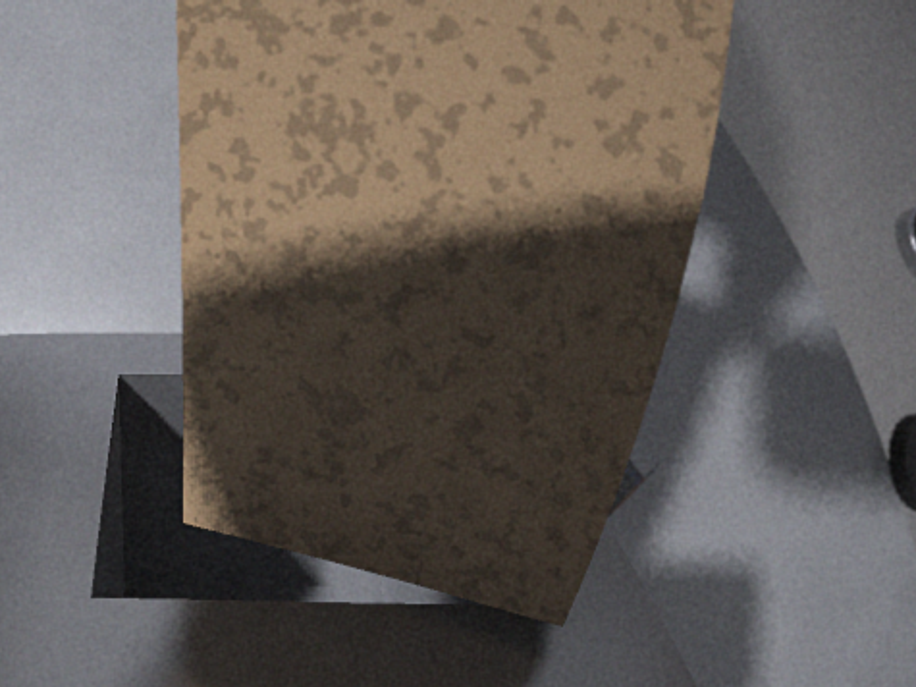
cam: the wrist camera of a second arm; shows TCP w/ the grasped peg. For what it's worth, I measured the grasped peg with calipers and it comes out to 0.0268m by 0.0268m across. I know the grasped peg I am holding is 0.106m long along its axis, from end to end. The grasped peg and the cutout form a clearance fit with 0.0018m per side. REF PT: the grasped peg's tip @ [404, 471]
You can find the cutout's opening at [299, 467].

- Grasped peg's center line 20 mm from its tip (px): [443, 224]
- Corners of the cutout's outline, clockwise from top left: [118, 373], [429, 387], [538, 605], [90, 597]
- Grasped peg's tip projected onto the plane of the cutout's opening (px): [402, 479]
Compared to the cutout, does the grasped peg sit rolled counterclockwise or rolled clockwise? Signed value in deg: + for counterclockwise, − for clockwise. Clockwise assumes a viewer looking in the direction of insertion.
-23
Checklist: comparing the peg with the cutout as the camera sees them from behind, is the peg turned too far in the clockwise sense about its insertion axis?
Yes
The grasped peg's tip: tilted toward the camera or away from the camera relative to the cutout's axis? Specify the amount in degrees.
1 degree toward
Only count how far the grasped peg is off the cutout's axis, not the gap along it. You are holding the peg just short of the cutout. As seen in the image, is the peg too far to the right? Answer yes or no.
Yes
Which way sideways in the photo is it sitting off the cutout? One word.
right
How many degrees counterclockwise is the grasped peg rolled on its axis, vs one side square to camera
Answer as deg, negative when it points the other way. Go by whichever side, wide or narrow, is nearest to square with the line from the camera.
-4
